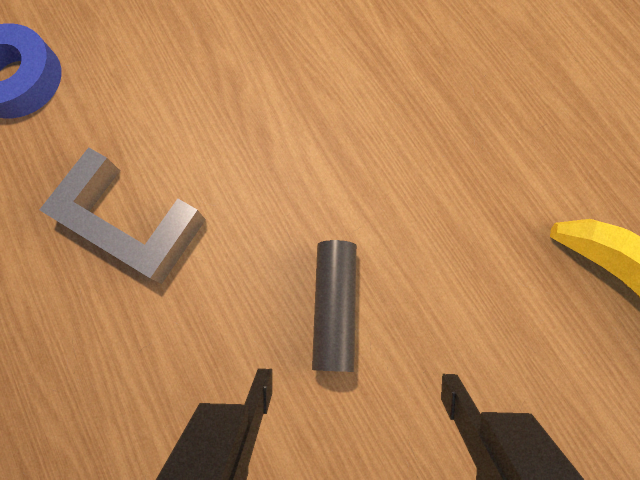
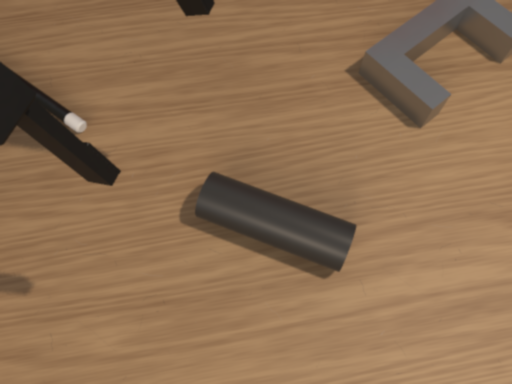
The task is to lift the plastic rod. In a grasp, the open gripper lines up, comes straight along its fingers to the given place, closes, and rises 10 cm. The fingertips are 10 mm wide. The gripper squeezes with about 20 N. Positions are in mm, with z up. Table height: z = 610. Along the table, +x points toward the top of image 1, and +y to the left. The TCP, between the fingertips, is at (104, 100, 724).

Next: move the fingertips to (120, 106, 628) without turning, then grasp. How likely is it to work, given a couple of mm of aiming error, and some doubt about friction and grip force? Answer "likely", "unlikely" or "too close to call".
too close to call
